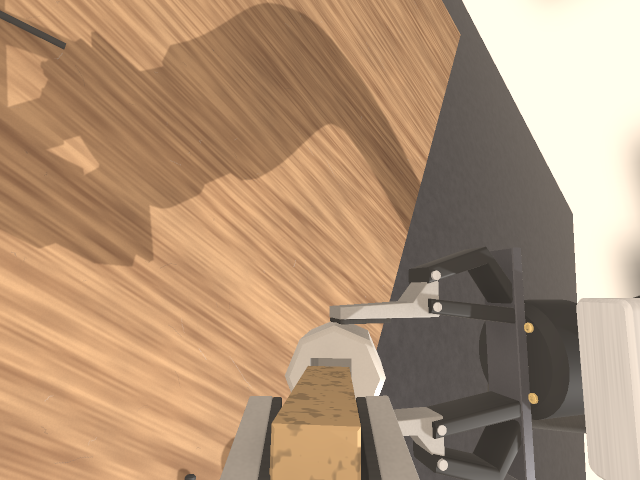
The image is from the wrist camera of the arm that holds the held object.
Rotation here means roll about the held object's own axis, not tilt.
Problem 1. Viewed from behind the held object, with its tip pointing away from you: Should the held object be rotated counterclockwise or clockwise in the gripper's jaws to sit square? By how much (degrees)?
counterclockwise, 1 degree
